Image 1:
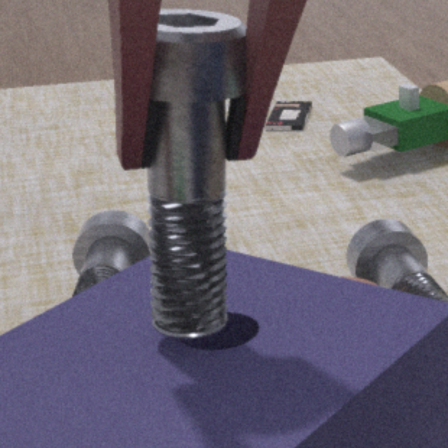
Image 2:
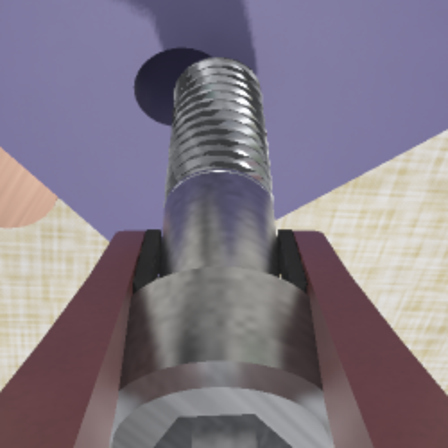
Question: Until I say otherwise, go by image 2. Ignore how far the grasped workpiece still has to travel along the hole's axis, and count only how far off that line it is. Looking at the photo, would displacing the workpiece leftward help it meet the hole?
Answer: Yes
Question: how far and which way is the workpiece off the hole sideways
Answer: 7 mm right
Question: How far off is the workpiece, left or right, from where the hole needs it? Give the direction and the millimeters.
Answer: 7 mm right
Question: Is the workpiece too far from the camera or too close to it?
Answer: Too close to the camera, by 1 mm.
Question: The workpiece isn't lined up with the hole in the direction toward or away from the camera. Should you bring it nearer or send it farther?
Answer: Farther
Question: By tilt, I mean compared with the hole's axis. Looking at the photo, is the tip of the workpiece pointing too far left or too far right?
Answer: It's pointing too far right.
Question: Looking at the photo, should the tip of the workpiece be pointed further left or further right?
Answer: It should be pointed further left.
